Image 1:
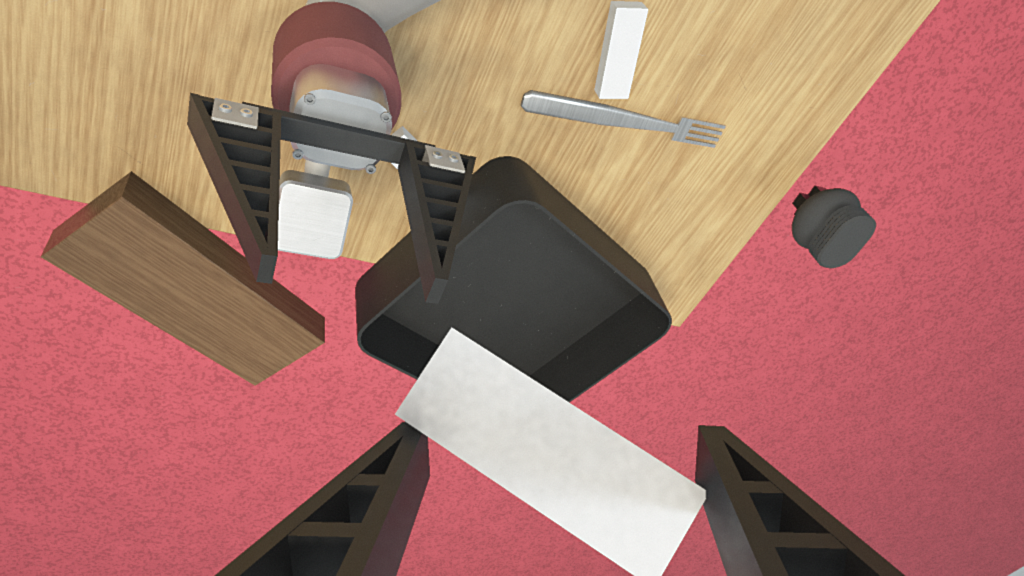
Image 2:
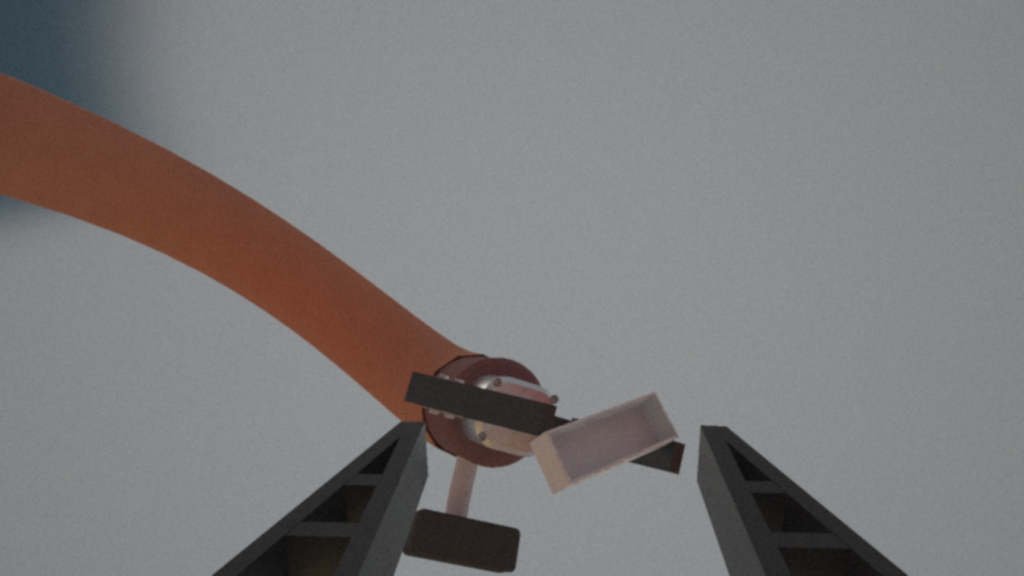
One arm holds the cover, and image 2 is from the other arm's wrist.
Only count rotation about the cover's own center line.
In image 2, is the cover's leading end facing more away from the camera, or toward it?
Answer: Toward
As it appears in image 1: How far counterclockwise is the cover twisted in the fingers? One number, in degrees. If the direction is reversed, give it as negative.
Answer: -32
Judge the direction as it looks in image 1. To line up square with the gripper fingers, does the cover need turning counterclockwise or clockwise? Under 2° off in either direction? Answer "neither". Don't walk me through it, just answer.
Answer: Counterclockwise
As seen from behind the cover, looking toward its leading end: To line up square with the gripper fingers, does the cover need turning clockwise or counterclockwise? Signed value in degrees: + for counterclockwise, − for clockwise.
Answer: 32
